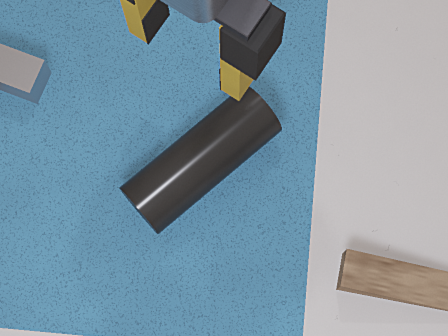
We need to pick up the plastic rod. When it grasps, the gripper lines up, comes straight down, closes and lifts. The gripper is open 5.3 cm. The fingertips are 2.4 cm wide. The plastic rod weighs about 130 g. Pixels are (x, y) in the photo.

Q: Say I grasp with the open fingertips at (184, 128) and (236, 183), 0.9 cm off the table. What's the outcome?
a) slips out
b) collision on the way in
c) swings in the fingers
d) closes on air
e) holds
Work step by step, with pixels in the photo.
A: Way in: clear.
The fingers overlap it by 3.2 cm from their tips.
Width at the pads: 4.1 cm
Once gripped, the pads press on it head-on.
Weight: about 130 g
Center of mass: (201, 159), 0.8 cm horizontally from the middle of where it's gripped
The pads can hold that.
Answer: e
